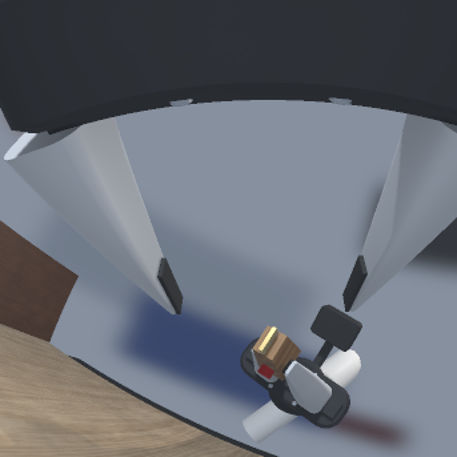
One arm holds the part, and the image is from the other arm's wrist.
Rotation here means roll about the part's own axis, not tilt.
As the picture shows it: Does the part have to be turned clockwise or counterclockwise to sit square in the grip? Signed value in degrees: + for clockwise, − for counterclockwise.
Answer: 5
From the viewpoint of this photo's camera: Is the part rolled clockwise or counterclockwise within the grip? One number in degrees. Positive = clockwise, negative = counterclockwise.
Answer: -5
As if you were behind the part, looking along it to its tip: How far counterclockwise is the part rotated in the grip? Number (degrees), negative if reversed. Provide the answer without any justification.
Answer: -5
